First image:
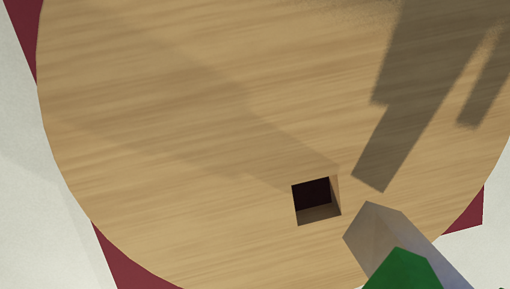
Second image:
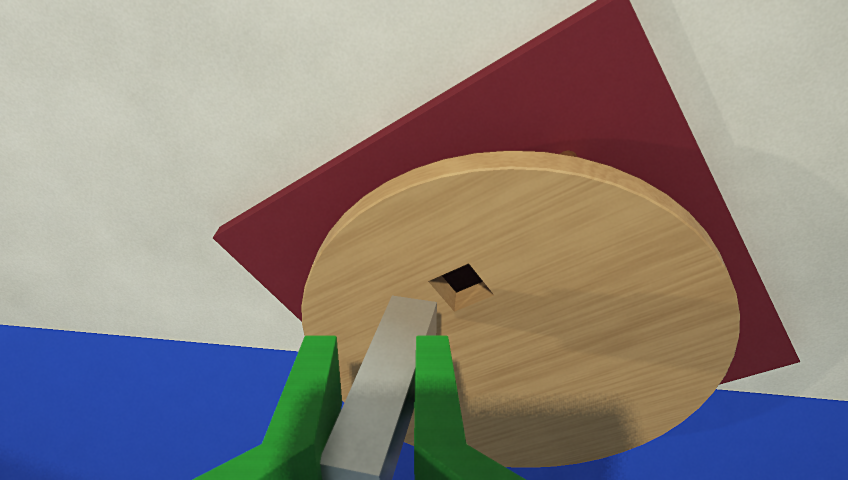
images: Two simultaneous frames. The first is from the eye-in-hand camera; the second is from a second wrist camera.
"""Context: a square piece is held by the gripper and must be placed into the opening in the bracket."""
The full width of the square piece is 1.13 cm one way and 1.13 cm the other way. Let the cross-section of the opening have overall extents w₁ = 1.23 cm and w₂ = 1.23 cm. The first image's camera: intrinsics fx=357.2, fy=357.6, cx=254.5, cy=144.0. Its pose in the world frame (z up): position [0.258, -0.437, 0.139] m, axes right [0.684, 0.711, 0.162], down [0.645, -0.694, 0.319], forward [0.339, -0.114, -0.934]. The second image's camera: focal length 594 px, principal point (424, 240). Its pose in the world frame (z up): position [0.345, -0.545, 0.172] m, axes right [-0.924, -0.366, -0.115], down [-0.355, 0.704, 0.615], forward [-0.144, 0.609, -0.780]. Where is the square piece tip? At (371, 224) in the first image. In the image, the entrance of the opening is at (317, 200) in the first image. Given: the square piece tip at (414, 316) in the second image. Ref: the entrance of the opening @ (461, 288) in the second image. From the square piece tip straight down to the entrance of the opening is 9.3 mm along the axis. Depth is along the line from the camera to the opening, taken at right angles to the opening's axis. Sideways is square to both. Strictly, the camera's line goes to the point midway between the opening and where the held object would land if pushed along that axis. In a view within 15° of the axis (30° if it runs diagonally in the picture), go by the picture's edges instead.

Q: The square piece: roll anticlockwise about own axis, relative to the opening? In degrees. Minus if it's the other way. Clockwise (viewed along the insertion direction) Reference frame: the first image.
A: -34

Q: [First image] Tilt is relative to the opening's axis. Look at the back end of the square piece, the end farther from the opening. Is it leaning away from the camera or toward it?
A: Away

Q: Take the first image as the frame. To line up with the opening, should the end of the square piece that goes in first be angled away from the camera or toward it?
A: away

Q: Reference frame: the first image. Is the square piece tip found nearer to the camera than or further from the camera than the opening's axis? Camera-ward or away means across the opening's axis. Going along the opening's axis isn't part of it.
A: Further

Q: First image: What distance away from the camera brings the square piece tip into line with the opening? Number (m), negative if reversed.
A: -0.0087
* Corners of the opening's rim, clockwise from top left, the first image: (291, 185), (337, 174), (341, 215), (297, 226)
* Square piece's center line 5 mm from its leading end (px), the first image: (382, 238)
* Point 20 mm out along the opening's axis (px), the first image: (348, 245)
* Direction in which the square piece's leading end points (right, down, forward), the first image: [-0.22, -0.44, 0.87]
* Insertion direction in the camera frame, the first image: [-0.16, -0.32, 0.93]
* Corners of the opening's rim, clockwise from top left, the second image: (427, 281), (468, 263), (494, 295), (454, 311)
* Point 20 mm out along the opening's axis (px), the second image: (455, 347)
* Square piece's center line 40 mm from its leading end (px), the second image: (365, 447)
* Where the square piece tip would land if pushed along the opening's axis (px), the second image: (418, 291)
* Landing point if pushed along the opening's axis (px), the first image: (355, 206)

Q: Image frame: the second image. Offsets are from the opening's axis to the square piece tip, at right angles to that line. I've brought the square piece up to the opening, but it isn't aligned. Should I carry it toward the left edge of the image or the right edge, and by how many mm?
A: The right edge, 10.7 mm

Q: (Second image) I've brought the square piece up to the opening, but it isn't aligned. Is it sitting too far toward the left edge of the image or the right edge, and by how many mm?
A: The left edge, 10.7 mm
